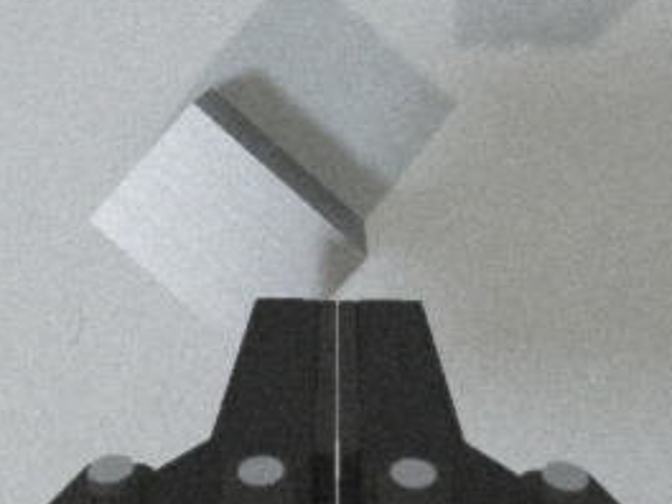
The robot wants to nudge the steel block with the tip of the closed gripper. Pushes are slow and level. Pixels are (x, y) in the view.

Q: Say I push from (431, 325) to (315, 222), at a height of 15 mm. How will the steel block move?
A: It slides, and turns counterclockwise by about 20° (seen from above).
